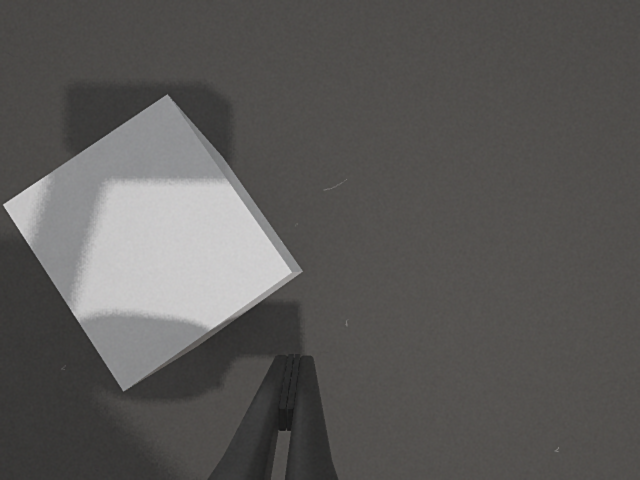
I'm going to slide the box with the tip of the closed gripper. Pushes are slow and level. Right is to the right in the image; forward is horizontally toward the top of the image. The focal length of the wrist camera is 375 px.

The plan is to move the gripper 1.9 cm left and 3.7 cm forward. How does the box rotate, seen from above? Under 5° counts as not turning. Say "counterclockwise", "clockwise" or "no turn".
counterclockwise

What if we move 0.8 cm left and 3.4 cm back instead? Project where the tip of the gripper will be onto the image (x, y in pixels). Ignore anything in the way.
[272, 455]

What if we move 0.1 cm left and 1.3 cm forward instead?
[293, 329]

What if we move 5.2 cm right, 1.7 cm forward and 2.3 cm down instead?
[414, 311]
